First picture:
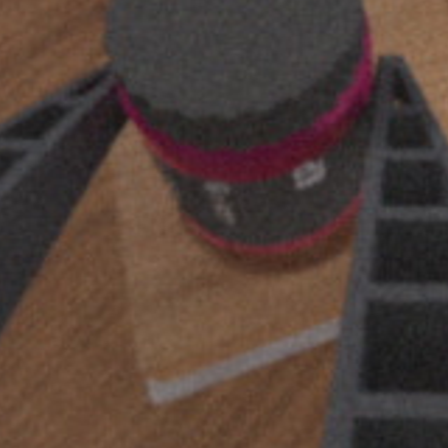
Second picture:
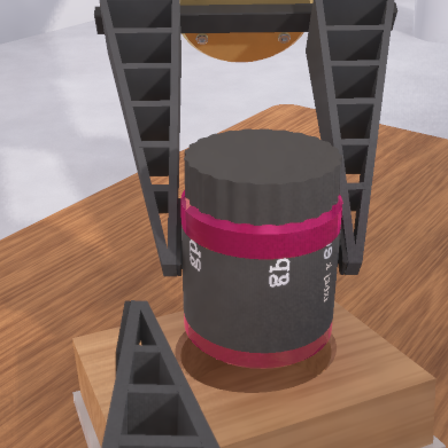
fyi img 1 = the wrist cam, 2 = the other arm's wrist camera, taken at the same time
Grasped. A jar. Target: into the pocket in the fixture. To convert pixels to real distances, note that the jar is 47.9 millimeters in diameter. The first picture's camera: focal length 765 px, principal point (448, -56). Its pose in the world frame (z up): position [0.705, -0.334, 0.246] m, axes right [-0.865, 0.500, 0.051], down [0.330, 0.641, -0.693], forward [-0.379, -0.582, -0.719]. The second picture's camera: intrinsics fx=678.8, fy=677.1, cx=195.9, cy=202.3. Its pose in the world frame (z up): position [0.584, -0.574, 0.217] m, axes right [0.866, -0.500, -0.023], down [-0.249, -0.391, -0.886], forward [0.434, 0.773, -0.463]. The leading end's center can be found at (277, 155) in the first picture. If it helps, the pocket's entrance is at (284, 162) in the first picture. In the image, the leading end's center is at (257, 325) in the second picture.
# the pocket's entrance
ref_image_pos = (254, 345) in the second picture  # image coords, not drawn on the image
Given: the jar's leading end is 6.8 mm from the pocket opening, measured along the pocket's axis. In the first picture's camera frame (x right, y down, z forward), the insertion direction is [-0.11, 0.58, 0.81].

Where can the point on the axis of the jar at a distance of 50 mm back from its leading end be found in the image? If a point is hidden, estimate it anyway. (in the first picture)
(244, 36)
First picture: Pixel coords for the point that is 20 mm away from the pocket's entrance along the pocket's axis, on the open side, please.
(278, 131)
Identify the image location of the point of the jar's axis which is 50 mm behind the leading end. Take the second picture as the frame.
(261, 185)
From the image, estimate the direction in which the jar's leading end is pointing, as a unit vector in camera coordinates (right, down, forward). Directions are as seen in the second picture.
[0.01, 0.91, 0.42]
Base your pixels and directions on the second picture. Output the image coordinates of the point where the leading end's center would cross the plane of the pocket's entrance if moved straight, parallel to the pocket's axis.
(258, 343)
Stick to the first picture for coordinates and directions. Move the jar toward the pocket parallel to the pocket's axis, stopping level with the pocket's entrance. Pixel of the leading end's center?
(279, 164)
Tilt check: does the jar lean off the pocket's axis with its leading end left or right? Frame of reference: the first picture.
right
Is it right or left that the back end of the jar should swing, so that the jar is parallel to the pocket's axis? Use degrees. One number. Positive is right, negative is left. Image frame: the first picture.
+2
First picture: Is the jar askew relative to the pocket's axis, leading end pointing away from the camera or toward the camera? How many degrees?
toward, 7°
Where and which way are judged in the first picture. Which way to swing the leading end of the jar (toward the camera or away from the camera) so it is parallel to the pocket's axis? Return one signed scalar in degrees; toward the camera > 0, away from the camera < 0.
-7
